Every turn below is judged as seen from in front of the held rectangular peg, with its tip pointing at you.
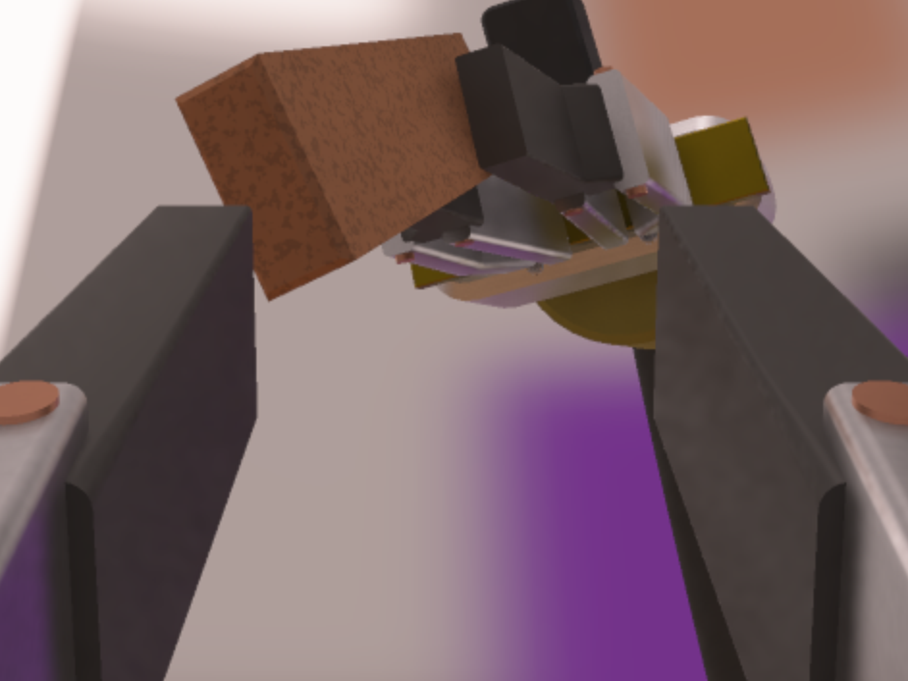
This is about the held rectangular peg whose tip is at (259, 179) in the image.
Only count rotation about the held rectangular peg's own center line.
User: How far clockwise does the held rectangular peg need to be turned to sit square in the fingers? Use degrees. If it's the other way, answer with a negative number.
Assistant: 9
